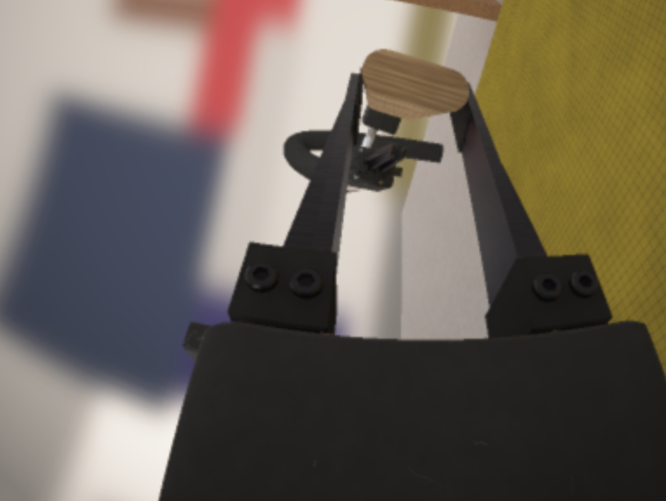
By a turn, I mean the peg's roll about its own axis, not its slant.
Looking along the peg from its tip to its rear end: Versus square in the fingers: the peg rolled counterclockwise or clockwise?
counterclockwise
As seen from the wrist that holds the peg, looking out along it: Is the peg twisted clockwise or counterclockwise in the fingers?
clockwise
